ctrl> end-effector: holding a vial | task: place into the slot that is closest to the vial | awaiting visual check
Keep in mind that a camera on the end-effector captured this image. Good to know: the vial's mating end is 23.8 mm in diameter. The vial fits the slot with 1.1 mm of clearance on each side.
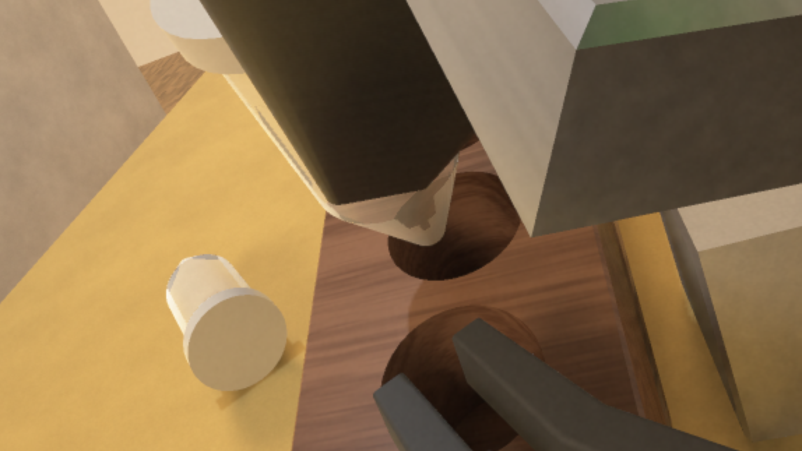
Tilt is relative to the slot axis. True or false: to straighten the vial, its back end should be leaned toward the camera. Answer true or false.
false

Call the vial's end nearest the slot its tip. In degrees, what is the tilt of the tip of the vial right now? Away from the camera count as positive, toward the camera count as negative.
+10°

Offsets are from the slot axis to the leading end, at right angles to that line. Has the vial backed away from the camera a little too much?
No

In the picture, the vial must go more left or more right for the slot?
More right

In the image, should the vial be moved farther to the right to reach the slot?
Yes
